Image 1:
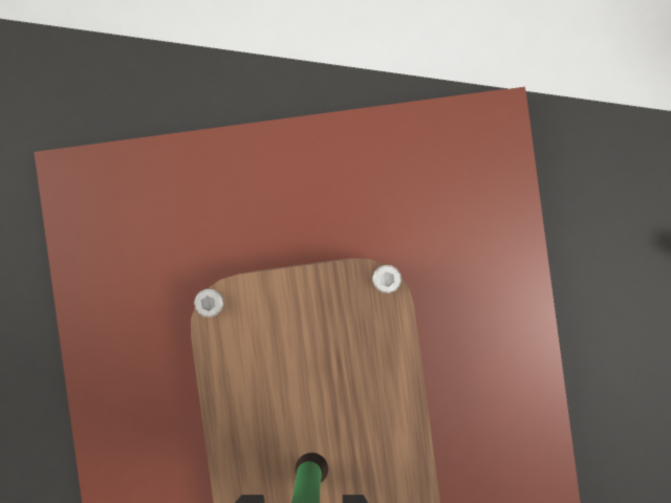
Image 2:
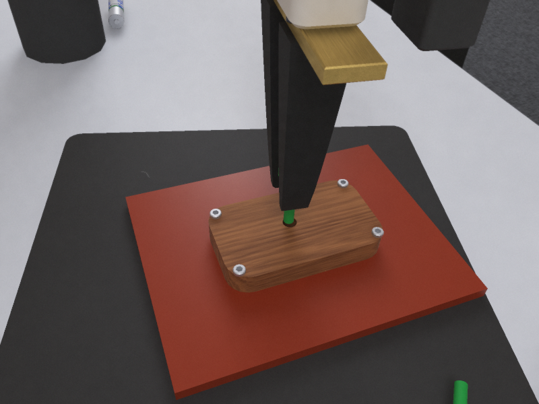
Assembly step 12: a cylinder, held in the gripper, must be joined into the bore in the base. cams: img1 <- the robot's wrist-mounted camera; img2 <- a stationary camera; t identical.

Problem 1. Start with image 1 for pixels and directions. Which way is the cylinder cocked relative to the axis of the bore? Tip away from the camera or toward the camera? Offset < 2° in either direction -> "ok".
ok
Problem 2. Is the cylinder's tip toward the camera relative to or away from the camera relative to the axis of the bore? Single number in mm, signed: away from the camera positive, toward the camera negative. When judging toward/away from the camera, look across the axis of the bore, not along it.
0.6
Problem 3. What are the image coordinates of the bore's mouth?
[311, 469]
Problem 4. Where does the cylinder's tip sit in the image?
[309, 473]
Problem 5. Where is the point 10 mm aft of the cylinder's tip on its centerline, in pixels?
[306, 498]
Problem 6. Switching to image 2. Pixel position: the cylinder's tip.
[288, 220]
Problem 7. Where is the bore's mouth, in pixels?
[289, 222]
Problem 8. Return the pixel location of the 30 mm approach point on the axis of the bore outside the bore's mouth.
[293, 180]
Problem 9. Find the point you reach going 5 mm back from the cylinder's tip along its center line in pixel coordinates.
[289, 213]
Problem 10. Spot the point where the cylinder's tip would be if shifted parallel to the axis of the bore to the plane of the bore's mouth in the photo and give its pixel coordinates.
[288, 221]
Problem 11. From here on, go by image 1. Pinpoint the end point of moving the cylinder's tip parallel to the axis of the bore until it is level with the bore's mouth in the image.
[309, 471]
